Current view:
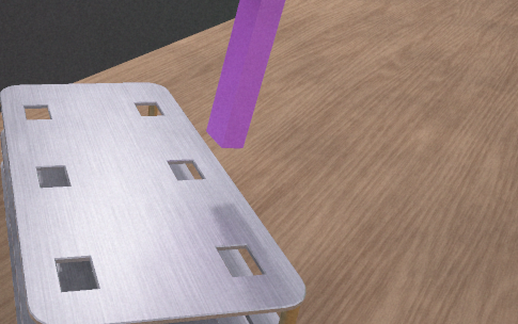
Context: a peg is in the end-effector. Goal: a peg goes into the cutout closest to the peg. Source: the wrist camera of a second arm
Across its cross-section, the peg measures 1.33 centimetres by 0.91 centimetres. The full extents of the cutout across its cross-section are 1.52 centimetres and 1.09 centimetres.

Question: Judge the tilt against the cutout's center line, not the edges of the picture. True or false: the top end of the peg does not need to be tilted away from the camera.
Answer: True
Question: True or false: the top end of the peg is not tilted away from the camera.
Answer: False
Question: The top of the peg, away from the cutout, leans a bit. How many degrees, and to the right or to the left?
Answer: 5° to the right
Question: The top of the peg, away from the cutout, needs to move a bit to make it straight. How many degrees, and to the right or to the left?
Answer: 5° to the left
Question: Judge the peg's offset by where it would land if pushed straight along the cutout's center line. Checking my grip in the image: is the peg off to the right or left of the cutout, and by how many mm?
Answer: Right, 12.8 mm
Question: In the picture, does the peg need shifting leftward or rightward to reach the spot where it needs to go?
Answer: It needs shifting leftward.
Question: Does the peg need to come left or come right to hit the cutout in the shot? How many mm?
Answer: Left, 12.8 mm
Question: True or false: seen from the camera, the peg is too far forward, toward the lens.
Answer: True
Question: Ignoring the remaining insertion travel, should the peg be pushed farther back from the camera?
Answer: Yes.
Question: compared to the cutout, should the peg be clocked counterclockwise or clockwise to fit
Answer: clockwise
